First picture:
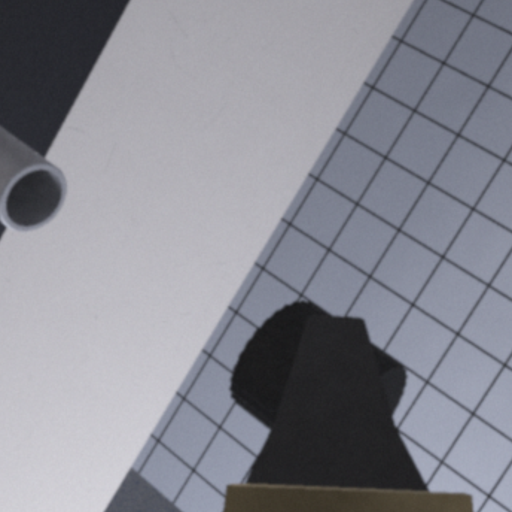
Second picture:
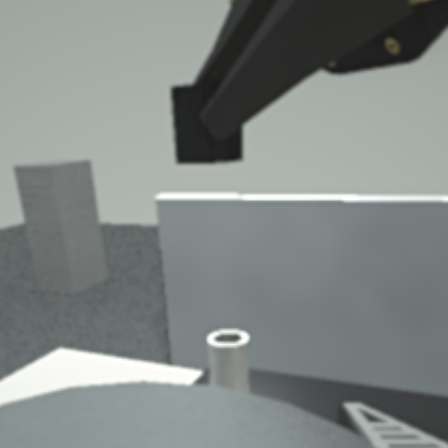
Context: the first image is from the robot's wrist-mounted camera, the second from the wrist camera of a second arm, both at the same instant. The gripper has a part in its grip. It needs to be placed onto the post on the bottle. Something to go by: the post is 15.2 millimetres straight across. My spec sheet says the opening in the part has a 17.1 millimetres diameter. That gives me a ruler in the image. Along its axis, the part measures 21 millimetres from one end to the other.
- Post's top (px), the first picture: (34, 198)
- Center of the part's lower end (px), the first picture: (274, 353)
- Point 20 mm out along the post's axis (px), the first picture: (101, 248)
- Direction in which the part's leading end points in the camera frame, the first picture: [-0.78, -0.53, 0.34]
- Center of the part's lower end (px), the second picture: (209, 161)
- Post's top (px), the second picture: (227, 338)
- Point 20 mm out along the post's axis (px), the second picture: (225, 286)
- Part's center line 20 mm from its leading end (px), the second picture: (206, 89)
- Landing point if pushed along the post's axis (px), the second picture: (218, 340)
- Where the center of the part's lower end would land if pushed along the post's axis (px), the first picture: (51, 189)

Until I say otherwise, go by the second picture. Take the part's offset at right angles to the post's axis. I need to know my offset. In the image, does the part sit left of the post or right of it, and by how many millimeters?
Left of it, 4 mm

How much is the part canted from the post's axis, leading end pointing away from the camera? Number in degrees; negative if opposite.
0

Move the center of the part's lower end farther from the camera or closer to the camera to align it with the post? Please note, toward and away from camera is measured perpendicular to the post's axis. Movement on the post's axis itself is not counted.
Farther

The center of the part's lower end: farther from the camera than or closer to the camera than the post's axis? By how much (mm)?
Closer, 1 mm
